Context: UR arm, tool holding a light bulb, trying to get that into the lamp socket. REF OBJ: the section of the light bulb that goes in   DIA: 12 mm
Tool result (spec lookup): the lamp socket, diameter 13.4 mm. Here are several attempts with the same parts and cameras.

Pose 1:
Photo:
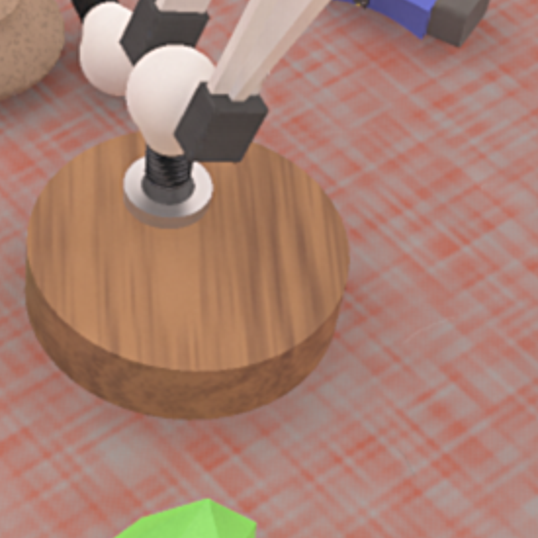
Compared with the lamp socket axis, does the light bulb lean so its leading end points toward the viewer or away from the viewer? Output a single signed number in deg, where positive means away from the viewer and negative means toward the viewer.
-3
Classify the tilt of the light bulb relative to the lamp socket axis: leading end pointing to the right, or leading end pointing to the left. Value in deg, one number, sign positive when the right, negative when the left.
2
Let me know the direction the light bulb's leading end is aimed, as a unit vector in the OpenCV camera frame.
[0.01, 0.64, 0.77]

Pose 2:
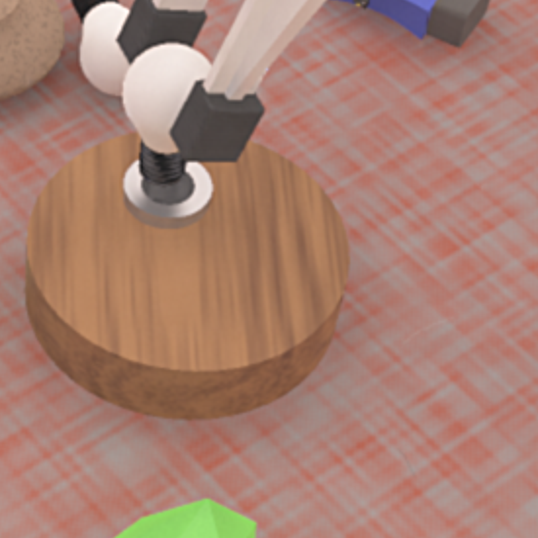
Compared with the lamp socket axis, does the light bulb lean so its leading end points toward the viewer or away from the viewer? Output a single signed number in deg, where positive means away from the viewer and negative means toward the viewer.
0
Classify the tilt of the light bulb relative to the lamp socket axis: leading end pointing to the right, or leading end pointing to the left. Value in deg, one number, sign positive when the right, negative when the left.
0
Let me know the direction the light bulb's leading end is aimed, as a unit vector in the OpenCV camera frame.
[-0.01, 0.60, 0.80]

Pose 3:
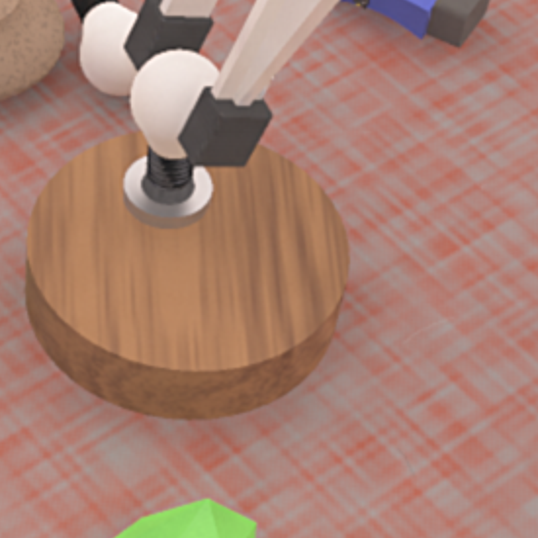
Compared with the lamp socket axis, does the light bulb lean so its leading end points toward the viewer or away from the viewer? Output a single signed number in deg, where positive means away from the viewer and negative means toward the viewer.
0
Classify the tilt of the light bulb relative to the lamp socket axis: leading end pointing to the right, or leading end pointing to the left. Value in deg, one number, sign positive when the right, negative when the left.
0
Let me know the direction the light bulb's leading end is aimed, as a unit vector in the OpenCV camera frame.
[-0.01, 0.60, 0.80]

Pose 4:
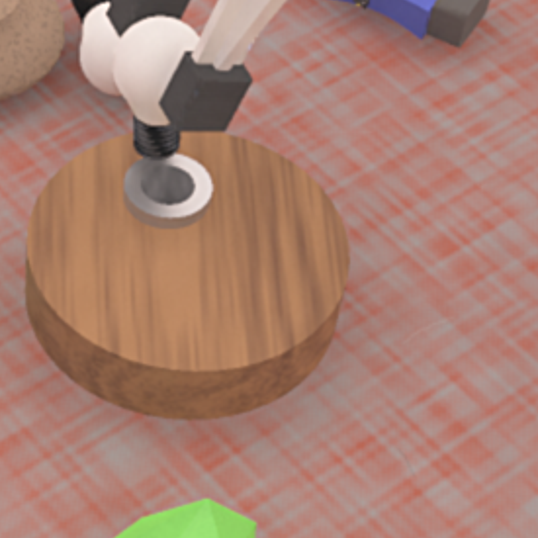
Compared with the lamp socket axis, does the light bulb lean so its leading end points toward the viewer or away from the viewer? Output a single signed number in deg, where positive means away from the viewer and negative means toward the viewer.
-2
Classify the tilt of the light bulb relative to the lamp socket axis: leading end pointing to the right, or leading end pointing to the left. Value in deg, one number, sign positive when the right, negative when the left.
3
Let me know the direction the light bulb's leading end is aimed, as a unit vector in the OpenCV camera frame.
[0.03, 0.63, 0.77]

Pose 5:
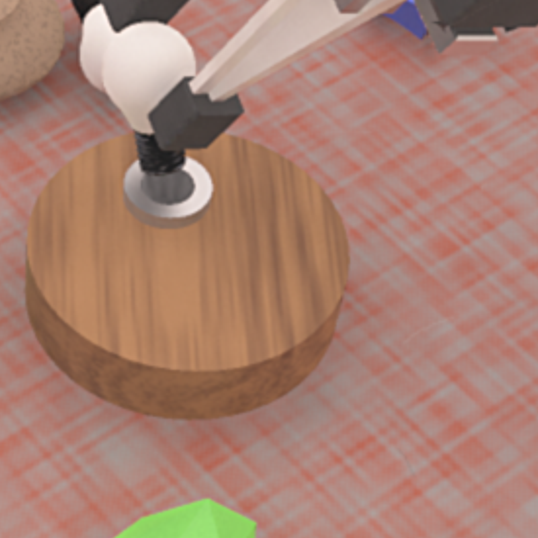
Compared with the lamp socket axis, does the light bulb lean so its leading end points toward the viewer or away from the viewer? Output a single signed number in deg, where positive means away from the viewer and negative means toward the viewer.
-17
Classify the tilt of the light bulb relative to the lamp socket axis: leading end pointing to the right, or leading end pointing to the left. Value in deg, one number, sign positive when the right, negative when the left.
13
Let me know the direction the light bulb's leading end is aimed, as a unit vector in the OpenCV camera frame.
[0.18, 0.81, 0.56]

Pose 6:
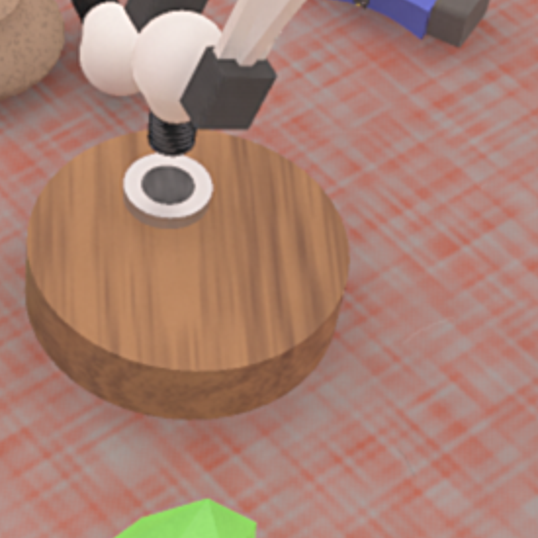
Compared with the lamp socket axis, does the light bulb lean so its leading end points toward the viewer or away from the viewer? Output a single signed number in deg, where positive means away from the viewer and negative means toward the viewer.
0
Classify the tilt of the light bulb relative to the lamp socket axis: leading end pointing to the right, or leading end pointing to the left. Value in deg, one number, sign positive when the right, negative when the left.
0
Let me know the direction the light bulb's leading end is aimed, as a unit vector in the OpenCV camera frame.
[-0.01, 0.60, 0.80]

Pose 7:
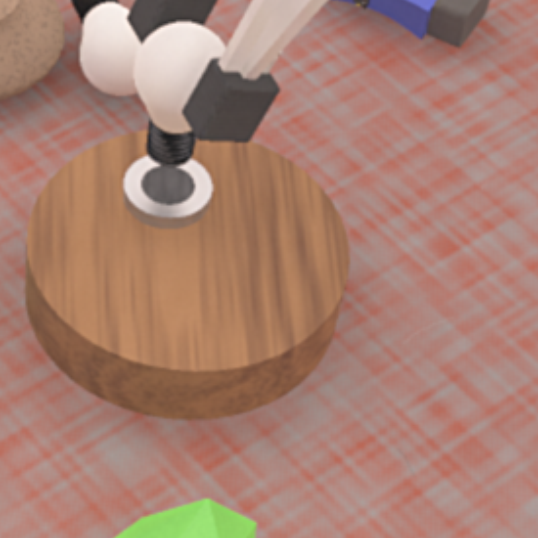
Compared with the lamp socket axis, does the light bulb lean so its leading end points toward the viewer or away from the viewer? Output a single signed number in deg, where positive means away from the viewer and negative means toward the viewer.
0
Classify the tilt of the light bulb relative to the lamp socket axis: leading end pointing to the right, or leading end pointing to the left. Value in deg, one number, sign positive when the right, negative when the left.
-2
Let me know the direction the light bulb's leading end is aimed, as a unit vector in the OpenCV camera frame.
[-0.05, 0.60, 0.80]

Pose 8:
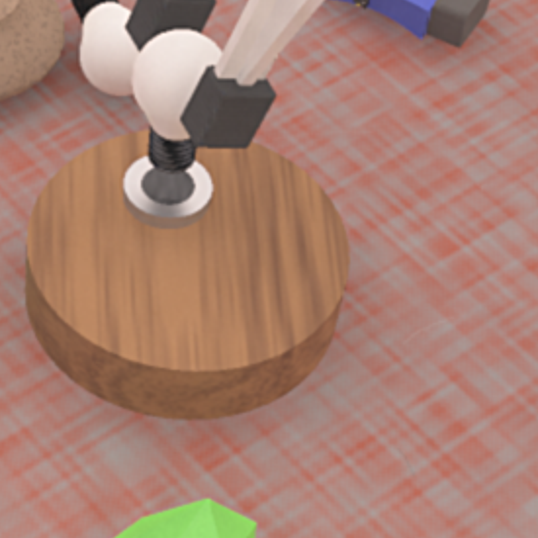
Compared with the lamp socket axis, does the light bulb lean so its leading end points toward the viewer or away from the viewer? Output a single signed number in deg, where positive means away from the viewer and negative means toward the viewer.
0
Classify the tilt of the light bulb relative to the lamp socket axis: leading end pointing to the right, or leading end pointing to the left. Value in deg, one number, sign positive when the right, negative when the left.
0
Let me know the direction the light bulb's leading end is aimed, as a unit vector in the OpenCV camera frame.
[-0.01, 0.60, 0.80]
